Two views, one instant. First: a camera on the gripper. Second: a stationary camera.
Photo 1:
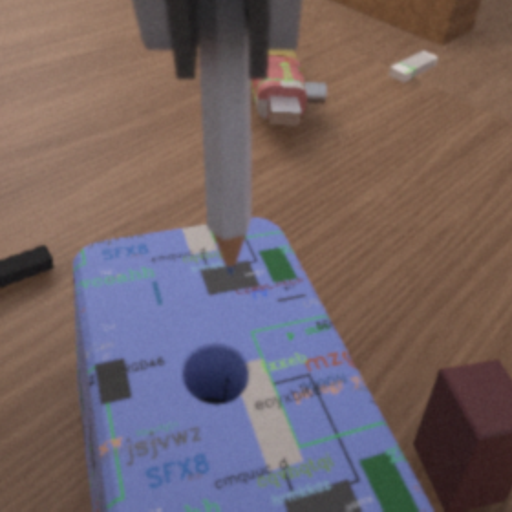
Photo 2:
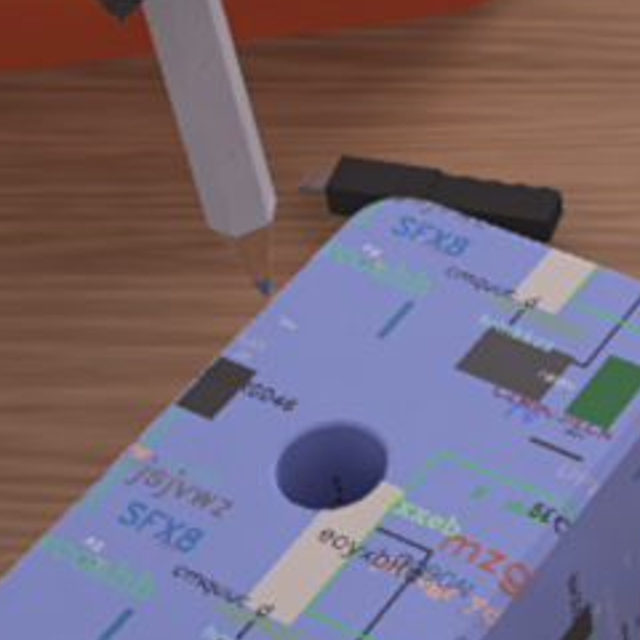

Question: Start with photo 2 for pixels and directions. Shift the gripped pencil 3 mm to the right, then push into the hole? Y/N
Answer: No. Swing the gripped pencil's top 3 degrees to the right and 5 degrees nearer to the camera, pivoting on its leading end. Then make that move, and push it straight in.
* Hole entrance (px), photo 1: (216, 372)
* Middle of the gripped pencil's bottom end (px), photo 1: (230, 273)
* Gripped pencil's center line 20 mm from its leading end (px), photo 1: (228, 175)
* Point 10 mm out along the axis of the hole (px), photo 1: (220, 336)
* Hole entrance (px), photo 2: (330, 464)
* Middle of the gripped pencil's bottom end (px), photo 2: (265, 294)
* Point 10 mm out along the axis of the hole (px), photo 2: (317, 403)
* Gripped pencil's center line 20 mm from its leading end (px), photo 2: (221, 140)
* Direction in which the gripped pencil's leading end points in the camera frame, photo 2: [0.12, 0.80, 0.58]
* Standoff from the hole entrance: 29 mm
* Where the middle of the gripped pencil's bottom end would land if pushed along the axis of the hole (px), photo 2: (308, 481)
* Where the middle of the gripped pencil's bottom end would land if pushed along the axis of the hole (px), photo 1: (217, 388)
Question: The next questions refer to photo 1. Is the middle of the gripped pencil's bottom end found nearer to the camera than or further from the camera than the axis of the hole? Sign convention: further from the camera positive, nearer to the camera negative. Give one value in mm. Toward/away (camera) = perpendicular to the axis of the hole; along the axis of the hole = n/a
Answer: -3
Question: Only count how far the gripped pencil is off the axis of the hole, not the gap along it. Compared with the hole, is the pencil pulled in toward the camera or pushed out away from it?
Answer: Pulled in
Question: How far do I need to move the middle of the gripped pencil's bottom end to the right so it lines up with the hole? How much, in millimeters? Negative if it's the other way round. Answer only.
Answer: -1
